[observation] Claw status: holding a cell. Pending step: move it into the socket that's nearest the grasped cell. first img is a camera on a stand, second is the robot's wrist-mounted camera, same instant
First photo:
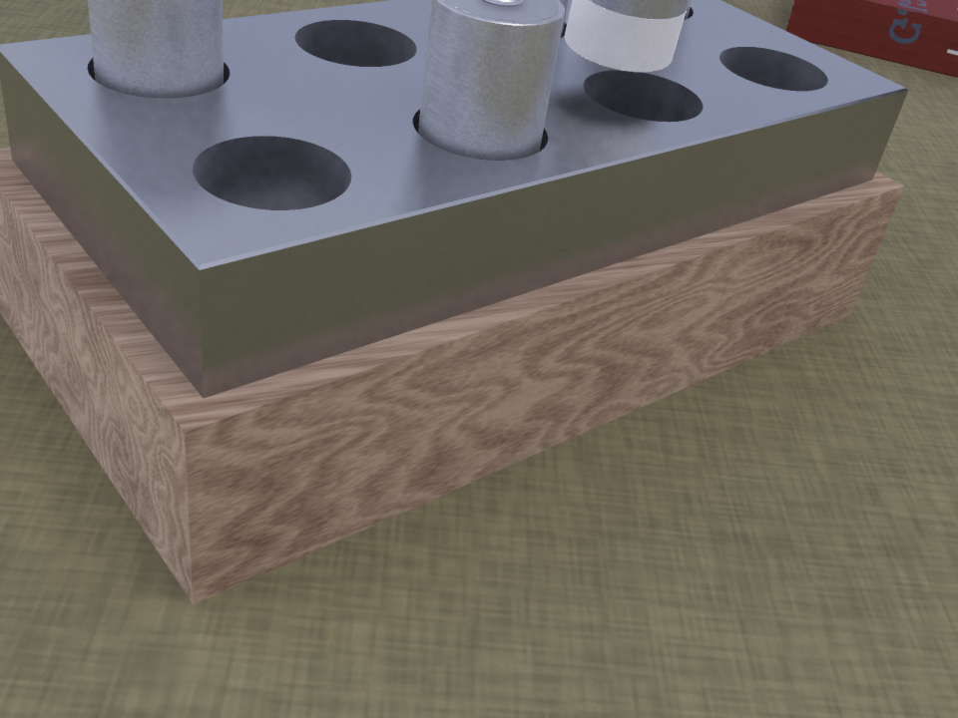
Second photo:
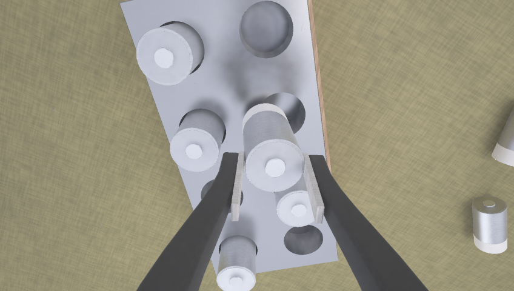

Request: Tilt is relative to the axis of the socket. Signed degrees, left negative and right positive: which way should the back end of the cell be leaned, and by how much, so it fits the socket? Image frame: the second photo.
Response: -3°
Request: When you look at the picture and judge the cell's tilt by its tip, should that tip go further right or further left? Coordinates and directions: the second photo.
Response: The tip should go further right.
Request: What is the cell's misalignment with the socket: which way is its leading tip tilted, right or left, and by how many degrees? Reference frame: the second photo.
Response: Left, 3 degrees
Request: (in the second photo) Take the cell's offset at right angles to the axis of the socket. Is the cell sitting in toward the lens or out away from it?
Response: out
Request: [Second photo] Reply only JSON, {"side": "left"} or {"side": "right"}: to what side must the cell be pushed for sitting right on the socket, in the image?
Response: {"side": "right"}
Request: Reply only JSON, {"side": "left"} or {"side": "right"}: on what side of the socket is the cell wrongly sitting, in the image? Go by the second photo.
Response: {"side": "left"}
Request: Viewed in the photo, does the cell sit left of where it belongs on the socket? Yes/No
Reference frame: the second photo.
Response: Yes
